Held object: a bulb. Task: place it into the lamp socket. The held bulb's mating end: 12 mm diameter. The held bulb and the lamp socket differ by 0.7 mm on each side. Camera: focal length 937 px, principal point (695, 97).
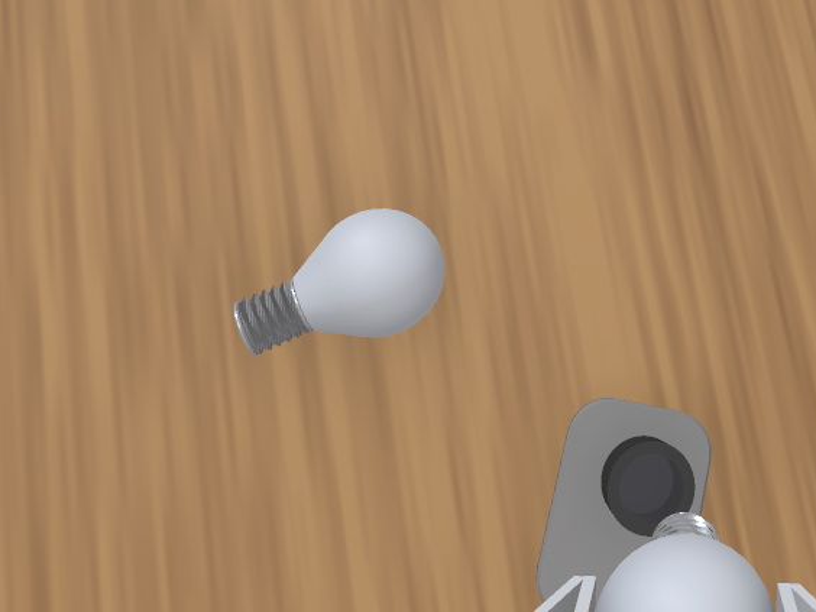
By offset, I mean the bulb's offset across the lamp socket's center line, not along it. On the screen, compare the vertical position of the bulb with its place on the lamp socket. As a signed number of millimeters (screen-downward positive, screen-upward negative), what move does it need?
-5 mm
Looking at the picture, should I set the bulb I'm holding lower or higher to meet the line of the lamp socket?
higher
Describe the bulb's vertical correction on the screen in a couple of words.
Move it up
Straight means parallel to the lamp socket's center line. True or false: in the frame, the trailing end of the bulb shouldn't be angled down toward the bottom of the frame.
True
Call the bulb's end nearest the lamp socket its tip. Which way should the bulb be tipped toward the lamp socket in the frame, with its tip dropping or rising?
dropping
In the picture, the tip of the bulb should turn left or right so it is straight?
left
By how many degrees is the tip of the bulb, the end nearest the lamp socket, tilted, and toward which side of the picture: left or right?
10° to the right
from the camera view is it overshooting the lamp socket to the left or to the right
to the right
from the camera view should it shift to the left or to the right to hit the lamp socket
to the left
